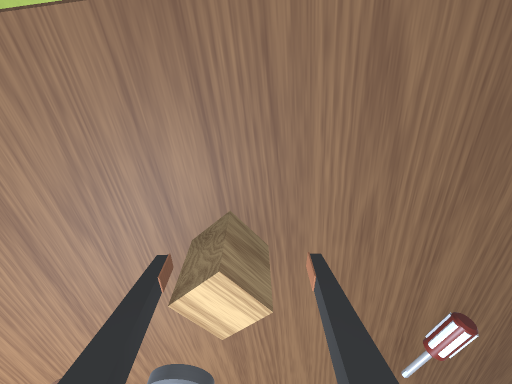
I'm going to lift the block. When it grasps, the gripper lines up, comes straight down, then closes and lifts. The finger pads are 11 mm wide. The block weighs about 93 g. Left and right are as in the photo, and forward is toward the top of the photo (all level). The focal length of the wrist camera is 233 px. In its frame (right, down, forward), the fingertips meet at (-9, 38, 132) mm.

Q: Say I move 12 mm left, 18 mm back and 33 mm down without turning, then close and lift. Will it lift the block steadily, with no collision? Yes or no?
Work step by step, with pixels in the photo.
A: Open fingertips: (174, 245) and (278, 244)
Their height above the table: 33 mm
Way in: clear.
The fingers overlap it by 33 mm from their tips.
They meet a corner or a slope.
That's too steep for friction to hold.
Answer: No

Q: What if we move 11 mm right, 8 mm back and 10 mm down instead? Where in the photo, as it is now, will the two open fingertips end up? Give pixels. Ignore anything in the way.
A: (197, 258) and (320, 257)

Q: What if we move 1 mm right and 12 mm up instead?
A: (167, 277) and (314, 276)
